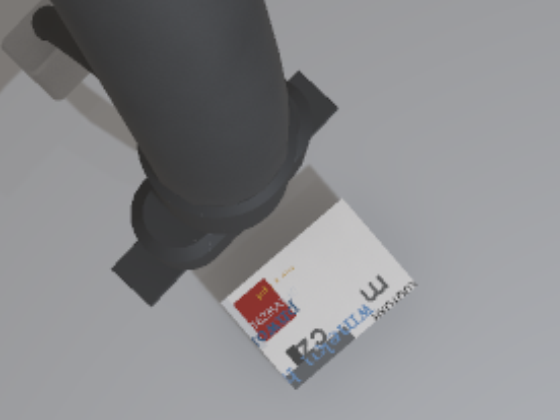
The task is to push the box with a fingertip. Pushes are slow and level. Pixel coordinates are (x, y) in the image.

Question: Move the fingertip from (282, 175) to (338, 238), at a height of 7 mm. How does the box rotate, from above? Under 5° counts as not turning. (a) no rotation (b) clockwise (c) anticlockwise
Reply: b
